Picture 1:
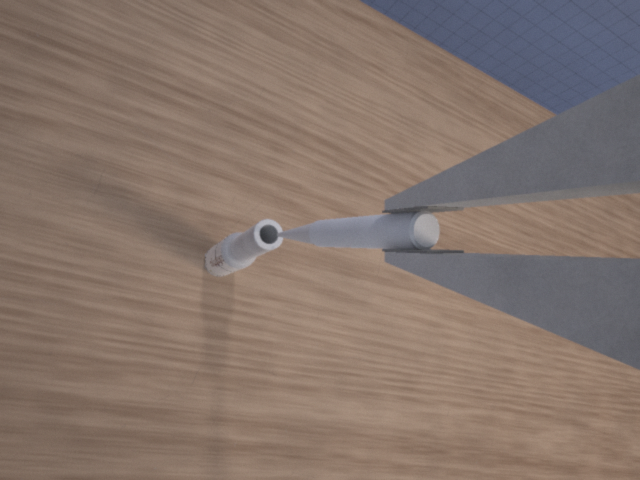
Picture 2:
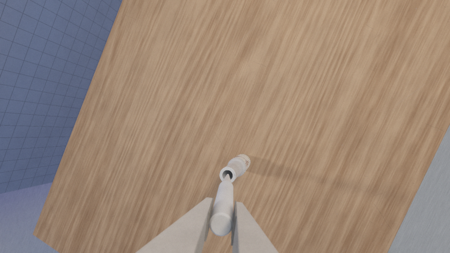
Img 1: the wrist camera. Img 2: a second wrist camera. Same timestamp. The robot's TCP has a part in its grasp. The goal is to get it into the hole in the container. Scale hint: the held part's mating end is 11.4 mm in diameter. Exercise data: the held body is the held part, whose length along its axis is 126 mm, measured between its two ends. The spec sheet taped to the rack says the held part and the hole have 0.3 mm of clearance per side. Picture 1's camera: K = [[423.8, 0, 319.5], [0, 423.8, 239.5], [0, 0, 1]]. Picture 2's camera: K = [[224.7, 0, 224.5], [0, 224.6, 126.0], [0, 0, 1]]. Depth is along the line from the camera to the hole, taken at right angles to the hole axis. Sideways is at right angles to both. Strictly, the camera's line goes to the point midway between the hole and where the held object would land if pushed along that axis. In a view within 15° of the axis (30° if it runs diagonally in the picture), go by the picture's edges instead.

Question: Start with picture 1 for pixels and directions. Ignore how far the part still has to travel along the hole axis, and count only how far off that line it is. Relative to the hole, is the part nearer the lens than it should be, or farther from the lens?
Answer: Farther
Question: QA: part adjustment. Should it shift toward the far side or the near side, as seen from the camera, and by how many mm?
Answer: Near side, 1.5 mm
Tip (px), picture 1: (278, 234)
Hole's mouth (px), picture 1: (269, 234)
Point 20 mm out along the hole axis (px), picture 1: (281, 227)
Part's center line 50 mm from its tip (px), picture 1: (317, 233)
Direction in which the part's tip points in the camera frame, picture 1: [-0.46, 0.00, 0.89]
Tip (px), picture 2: (227, 174)
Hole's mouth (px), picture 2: (227, 175)
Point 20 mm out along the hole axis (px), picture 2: (223, 178)
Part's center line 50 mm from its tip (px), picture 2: (226, 186)
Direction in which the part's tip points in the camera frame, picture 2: [0.04, 0.01, 1.00]
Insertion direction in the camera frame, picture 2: [0.21, 0.03, 0.98]
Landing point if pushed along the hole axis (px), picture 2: (229, 173)
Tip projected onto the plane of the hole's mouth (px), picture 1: (273, 237)
